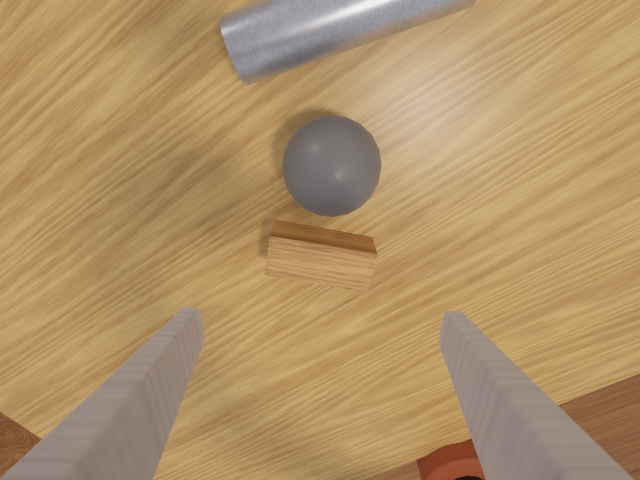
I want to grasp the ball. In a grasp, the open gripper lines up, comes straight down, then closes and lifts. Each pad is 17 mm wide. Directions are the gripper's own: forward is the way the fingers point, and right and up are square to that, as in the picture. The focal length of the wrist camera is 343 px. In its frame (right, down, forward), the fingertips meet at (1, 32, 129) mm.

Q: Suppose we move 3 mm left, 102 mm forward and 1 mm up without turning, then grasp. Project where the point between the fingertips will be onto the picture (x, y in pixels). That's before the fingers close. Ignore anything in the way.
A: (318, 221)

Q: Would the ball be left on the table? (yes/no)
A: yes
